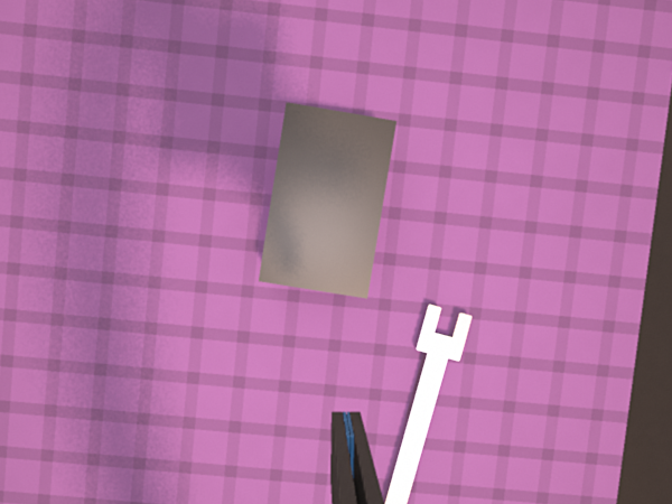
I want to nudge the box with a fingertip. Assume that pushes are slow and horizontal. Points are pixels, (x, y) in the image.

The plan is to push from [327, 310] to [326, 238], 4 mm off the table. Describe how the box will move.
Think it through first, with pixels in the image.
In the image, it goes mostly up.
The center of mass is at [326, 205].
The push's line passes through the center of mass.
Pushing up, through the center of mass, slides it with almost no turn.
Answer: It slides along with almost no turn.
